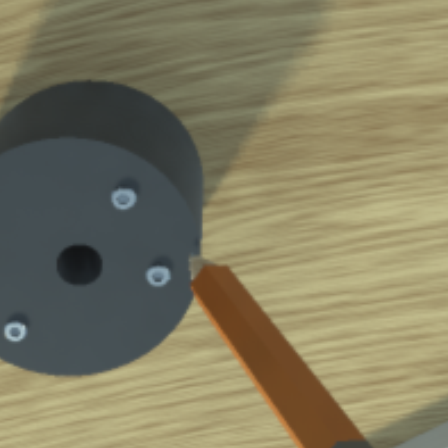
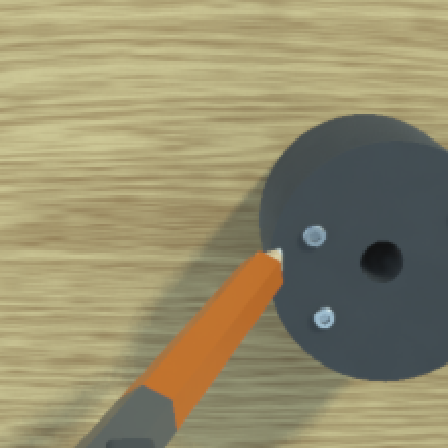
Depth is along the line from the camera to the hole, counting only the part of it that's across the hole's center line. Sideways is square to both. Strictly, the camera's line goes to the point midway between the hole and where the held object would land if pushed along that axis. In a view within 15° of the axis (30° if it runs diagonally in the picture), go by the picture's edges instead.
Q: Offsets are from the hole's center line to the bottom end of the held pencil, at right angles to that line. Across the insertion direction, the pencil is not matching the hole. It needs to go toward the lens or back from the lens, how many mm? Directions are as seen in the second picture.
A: Back from the lens, 10.7 mm.
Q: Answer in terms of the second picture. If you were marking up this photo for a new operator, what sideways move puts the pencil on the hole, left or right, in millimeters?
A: Right, 17.3 mm
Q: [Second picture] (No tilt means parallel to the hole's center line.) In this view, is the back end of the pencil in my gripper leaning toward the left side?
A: Yes
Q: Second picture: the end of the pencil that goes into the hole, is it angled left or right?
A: right
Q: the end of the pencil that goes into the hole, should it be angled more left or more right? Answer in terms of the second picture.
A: left
